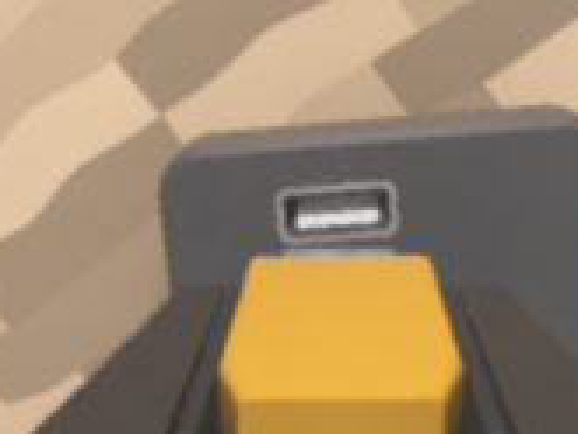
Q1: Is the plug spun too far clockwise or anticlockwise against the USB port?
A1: clockwise
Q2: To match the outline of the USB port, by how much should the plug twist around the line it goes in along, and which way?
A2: Anticlockwise, 5°.
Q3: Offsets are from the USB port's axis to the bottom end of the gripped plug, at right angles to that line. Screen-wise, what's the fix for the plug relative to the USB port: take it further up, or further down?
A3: Take it further up on the screen.
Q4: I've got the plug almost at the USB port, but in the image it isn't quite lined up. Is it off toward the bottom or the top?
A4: bottom
